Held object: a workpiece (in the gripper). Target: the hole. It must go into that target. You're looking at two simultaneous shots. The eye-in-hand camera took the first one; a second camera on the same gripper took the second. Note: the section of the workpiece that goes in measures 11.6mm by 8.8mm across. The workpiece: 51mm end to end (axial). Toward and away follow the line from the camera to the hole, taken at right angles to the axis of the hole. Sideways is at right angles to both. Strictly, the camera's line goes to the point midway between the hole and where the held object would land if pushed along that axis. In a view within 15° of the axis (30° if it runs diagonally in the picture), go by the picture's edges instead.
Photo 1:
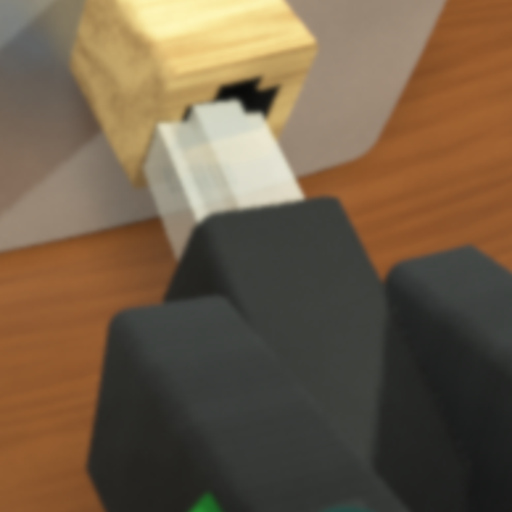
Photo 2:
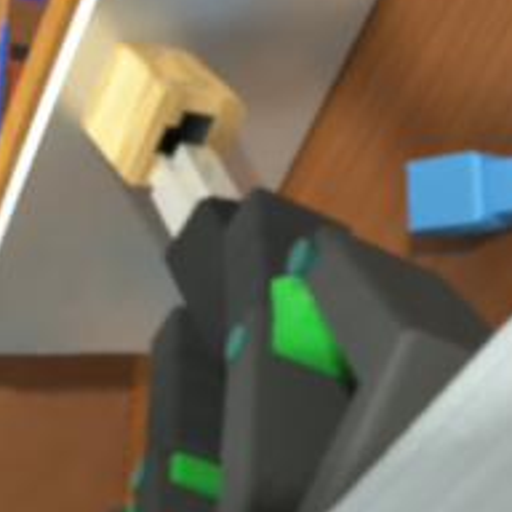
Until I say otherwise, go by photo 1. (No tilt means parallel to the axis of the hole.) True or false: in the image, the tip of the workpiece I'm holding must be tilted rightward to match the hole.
False
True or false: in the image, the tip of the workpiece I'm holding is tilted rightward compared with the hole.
True
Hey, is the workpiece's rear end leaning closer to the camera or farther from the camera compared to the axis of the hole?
closer
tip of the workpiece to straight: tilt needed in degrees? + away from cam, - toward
-8°
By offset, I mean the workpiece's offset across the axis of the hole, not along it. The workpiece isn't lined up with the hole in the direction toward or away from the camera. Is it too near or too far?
Too near
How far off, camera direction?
2.8 mm too close to the camera.
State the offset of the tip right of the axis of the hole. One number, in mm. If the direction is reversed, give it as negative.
-3.4
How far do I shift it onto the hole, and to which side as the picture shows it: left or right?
3.4 mm to the right
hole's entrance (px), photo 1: (226, 118)
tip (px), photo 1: (201, 140)
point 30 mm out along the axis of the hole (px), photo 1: (365, 342)
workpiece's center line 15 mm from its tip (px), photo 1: (249, 249)
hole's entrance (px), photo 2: (186, 143)
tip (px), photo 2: (181, 170)
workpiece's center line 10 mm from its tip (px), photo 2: (202, 209)
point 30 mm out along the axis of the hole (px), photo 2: (277, 244)
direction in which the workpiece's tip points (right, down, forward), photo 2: [-0.37, -0.73, 0.58]
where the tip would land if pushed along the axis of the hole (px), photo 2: (175, 163)
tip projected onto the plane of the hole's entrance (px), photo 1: (192, 125)
